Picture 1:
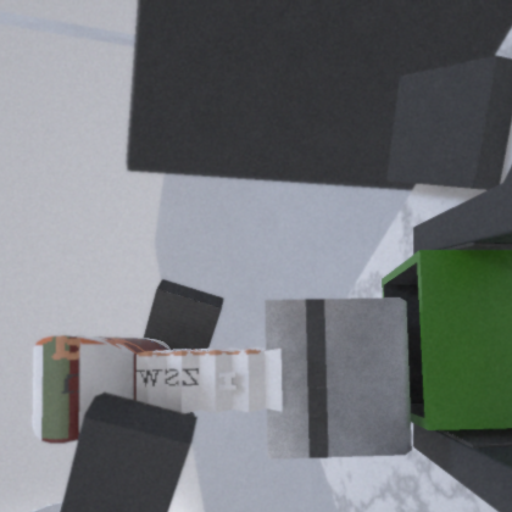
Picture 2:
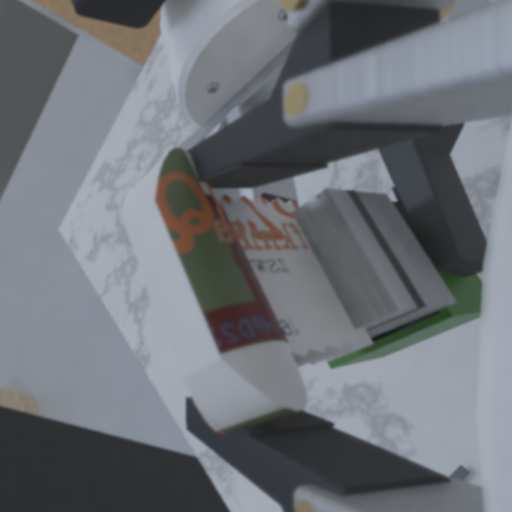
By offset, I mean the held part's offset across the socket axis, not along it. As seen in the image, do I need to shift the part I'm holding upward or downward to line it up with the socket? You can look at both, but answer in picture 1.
upward

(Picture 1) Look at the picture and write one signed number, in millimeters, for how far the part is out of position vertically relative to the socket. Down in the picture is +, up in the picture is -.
+6.7 mm

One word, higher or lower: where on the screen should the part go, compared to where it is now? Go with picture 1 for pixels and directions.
higher
